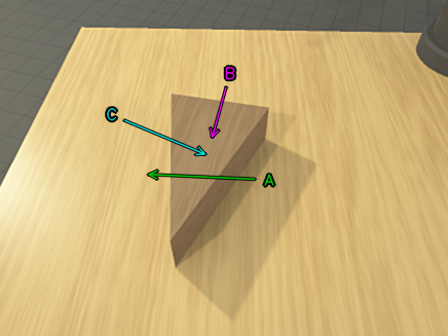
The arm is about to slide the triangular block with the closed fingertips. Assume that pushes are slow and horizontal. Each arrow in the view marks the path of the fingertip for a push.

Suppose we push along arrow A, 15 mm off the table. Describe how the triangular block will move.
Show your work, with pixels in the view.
The push goes from (254, 179) to (149, 174).
In the view, it goes mostly left.
The center of mass is at (206, 154).
The push's line passes below the center of mass.
Pushing left, below the center of mass, turns it clockwise.
Answer: It slides, and turns clockwise by about 50° (seen from above).
